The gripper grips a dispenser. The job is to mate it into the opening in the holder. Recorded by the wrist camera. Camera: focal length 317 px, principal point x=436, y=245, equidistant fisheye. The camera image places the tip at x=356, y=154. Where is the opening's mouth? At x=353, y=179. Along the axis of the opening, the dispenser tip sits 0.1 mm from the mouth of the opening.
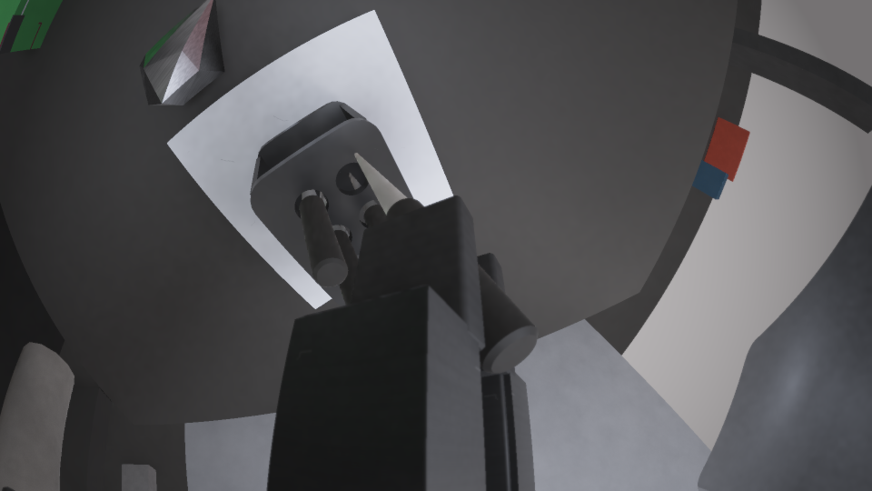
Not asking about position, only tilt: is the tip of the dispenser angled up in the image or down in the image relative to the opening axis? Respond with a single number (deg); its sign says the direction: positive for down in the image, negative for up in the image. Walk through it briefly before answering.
Tip at x=356, y=154
50 mm back along its center line: x=398, y=209
If it were straight, that would be at x=398, y=209
The difference has a component of 0.0 px down in the image
At about 3.29 px/mm, that's 0.0 / 3.29 = 0.0 mm
Its back end leans asin(0.0 / 50) = 0° that way
Final answer: 0

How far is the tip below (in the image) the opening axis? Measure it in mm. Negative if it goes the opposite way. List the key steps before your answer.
Tip at x=356, y=154, opening at x=353, y=179
Gap along the axis ≈ 0.1 mm
Pushed straight in, it lands at x=356, y=154
Its miss has a component of 23.7 px up in the image
Scale that way ≈ 2.29 px/mm
Offset = 23.7 / 2.29 = 10.3 mm
Final answer: -10.3

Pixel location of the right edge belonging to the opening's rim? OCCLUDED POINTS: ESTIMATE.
x=369, y=175

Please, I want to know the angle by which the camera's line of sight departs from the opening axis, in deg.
25 deg

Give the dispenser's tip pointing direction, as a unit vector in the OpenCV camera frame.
[-0.44, -0.53, 0.73]
